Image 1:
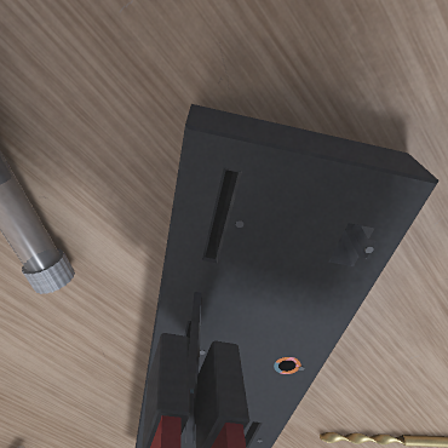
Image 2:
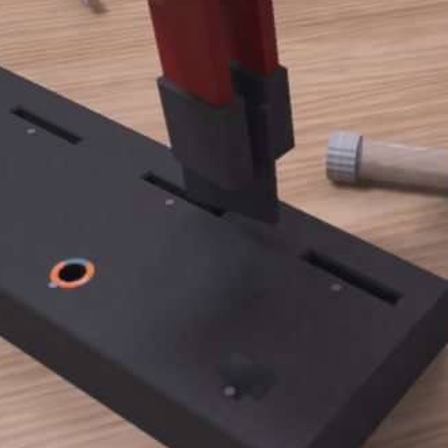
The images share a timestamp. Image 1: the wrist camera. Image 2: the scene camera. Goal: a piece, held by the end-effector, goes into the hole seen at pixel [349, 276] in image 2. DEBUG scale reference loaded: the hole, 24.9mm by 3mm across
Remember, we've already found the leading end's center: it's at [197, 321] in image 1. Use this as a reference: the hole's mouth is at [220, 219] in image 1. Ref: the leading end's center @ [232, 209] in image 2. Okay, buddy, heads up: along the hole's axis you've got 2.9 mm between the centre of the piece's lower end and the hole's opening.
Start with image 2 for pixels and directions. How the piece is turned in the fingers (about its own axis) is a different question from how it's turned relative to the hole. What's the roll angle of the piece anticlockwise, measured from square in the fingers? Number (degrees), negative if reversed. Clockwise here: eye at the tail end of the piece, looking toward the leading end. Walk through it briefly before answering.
Across its leading end, its midline runs from [189, 195] to [277, 223]
Square in the fingers, that would run from [197, 189] to [269, 231]
So it's rolled about 14° anticlockwise
Final answer: 14

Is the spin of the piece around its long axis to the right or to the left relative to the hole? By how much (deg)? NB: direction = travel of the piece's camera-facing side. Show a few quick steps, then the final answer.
Across its leading end, its midline runs from [189, 195] to [277, 223]
Matched to the hole, that would run from [194, 191] to [272, 228]
So it's rolled about 10° to the right
Final answer: Right, 10°

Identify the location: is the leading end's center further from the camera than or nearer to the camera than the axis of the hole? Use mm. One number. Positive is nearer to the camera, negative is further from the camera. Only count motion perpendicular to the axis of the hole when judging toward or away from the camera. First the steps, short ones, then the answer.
Image 2: leading end at [232, 209], hole at [349, 276]
Image 1: leading end at [197, 321], hole at [220, 219]
Let g be the gap along the axis, d the offset away from image 2's camera, and s the offset to the right in image 2
s ≈ -26.0 mm
In image 2 it looks 15.0 mm out along the axis: 0.72 g + 0.69 d + 0.06 s = 15.0
In image 1 it looks -6.4 mm across the axis (right is positive): -0.88 d - 0.47 s = -6.4
Solving: g = 2.7 mm, d = 21.2 mm
Final answer: -21.2

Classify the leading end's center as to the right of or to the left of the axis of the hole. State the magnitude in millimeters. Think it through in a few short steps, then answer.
Leading end at [232, 209], hole at [349, 276]
Gap along the axis ≈ 2.9 mm
Pushed straight in, it lands at [233, 219]
Its miss has a component of 114.2 px to the left
Scale that way ≈ 4.4 px/mm
Offset = 114.2 / 4.4 = 26.0 mm
Final answer: Left, 26.0 mm

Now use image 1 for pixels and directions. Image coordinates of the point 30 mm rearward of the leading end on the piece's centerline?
[190, 411]

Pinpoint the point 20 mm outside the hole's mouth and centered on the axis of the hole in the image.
[219, 265]

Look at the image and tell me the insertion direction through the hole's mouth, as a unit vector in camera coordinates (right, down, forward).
[0.04, -0.63, 0.77]

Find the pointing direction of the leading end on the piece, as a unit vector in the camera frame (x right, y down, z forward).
[0.04, -0.65, 0.76]

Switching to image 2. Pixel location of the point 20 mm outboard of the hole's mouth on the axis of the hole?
[351, 206]

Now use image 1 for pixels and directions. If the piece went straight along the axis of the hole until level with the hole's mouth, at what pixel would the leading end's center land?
[197, 315]

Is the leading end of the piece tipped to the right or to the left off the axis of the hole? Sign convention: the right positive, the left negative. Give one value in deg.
0
